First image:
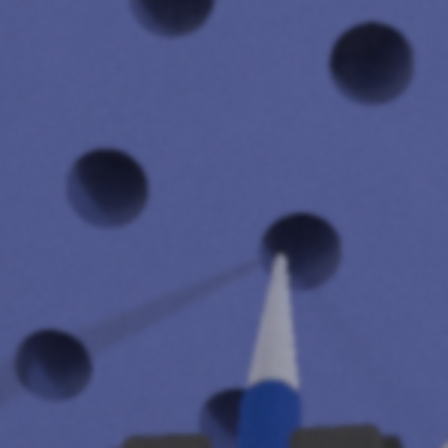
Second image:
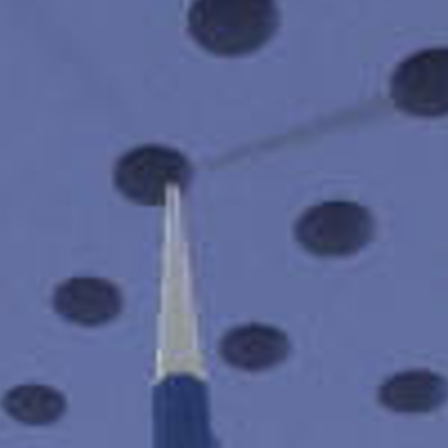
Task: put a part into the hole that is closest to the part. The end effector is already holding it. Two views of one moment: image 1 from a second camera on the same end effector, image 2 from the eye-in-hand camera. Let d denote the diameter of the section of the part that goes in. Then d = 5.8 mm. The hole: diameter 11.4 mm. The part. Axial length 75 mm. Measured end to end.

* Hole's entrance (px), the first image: (301, 251)
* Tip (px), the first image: (280, 259)
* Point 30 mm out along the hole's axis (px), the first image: (307, 337)
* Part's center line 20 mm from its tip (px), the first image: (276, 326)
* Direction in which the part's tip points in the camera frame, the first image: [-0.07, -0.37, 0.92]
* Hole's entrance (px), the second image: (152, 175)
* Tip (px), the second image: (173, 187)
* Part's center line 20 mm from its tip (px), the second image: (176, 285)
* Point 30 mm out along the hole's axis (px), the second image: (146, 336)
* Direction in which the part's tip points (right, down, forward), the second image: [0.07, -0.68, 0.73]
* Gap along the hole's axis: 2.6 mm
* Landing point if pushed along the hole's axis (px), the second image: (173, 175)
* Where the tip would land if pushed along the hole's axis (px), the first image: (280, 253)
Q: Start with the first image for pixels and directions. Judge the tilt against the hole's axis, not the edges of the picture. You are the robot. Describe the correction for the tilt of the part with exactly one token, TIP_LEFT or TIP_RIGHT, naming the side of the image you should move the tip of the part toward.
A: TIP_LEFT
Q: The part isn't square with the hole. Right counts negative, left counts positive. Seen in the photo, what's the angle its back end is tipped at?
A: 2.1°
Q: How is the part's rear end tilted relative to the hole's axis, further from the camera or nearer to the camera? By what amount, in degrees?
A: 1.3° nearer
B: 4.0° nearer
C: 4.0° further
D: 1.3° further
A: C
